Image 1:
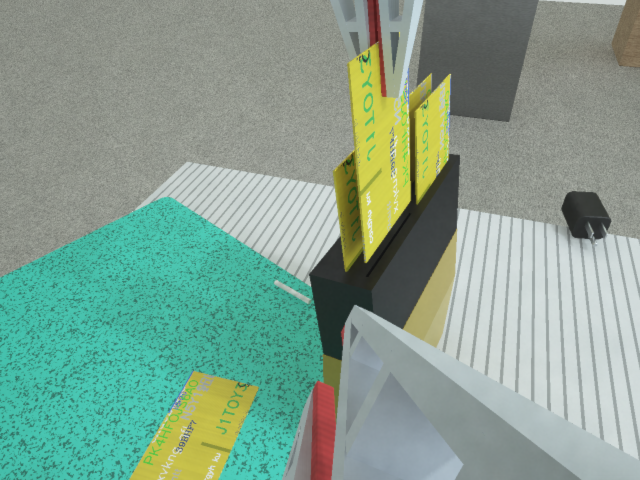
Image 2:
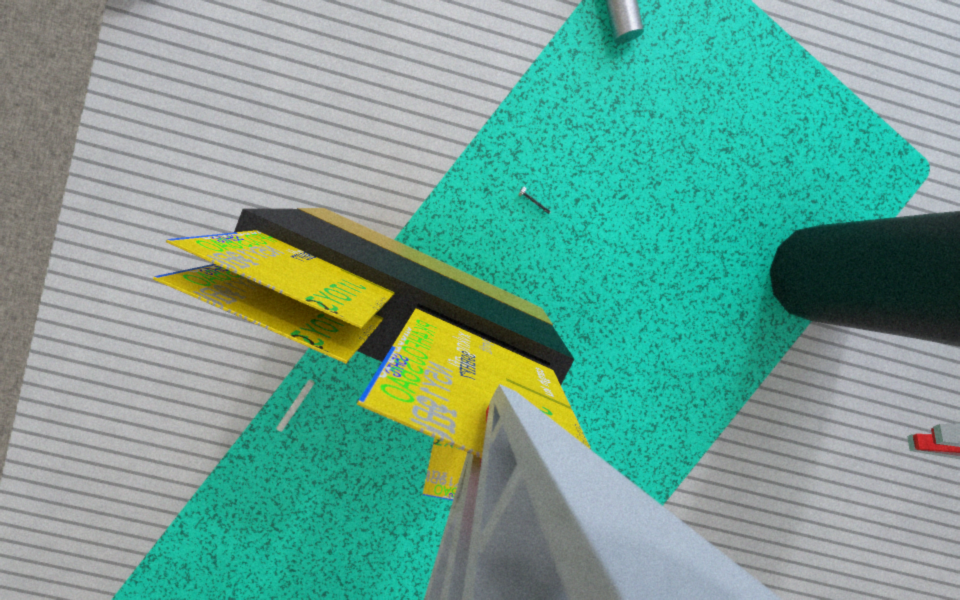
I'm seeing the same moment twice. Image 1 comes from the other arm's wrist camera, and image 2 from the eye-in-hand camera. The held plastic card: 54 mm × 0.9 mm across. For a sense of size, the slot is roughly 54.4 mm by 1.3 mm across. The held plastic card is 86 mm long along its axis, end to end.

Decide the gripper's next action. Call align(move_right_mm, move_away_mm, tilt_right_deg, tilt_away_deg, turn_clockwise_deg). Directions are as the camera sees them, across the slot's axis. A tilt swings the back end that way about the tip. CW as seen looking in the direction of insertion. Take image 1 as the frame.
align(0.1, 0.0, 0, 0, 0)
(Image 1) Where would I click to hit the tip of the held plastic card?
(389, 229)
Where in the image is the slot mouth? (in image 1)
(390, 242)
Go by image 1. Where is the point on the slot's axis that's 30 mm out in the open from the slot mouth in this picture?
(387, 188)
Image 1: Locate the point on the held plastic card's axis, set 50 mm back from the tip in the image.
(384, 130)
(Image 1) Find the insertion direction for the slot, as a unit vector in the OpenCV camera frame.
[0.12, 0.80, 0.58]
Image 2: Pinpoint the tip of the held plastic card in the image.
(484, 340)
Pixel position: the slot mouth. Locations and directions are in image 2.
(484, 334)
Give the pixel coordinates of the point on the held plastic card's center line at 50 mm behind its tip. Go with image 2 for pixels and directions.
(487, 391)
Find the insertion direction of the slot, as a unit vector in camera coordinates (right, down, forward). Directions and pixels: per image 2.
[0.00, -0.17, 0.98]
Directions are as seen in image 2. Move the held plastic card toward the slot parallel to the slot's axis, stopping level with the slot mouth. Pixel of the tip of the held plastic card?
(484, 335)
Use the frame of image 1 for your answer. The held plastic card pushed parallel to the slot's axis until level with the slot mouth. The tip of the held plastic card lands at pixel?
(390, 242)
